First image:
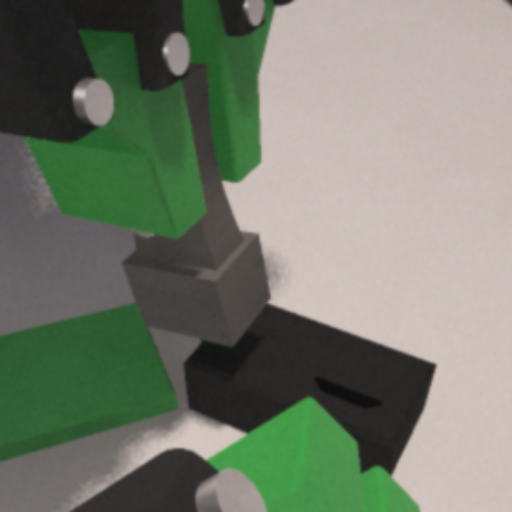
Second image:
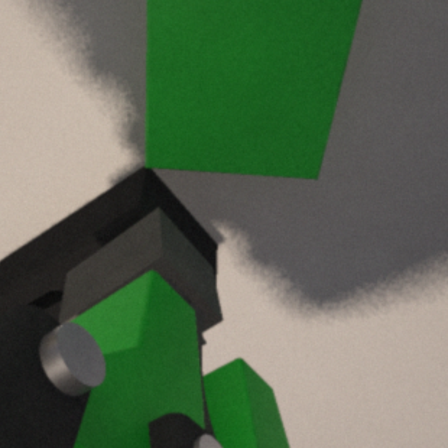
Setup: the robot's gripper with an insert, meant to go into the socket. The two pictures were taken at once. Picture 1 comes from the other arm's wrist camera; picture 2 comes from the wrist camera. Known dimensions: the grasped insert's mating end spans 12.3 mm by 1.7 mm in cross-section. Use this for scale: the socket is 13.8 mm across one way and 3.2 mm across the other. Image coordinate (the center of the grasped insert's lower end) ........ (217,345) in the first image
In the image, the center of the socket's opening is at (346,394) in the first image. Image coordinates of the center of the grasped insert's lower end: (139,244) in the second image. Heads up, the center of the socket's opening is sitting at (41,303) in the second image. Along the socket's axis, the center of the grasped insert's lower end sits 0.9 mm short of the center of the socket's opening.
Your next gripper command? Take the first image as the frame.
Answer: Tilt the insert's tail end 10 degrees right and 4 degrees toward the camera, pivoting on its tip. Shift the insert 25 mm right and 11 mm toward the camera. Then slide it straight in.
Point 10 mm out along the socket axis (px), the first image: (351,356)
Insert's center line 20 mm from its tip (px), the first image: (193,259)
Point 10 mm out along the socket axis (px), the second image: (28,340)
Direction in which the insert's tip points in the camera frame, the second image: [-0.02, -0.56, 0.83]
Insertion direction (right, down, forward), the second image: [0.11, -0.66, 0.74]
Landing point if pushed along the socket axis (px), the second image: (139,241)
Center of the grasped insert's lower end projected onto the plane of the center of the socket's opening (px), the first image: (217,348)
